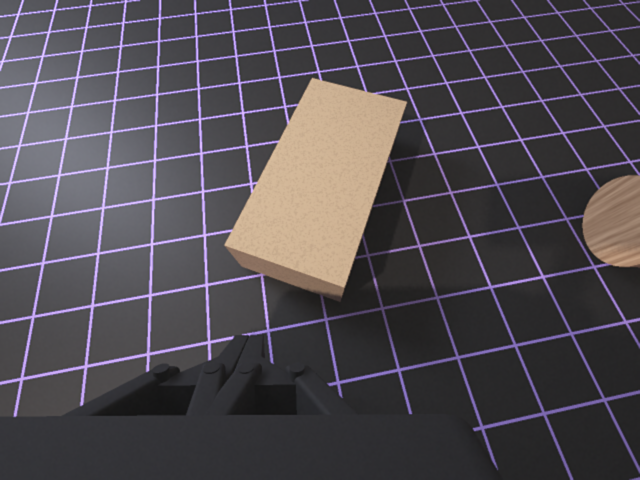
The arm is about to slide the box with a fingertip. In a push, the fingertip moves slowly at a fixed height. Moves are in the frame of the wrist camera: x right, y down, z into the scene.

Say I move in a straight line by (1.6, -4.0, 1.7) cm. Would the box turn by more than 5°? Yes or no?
No

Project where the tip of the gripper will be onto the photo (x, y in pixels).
(294, 255)

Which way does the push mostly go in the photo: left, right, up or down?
up

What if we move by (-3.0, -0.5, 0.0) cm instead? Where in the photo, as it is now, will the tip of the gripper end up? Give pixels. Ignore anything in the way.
(172, 348)
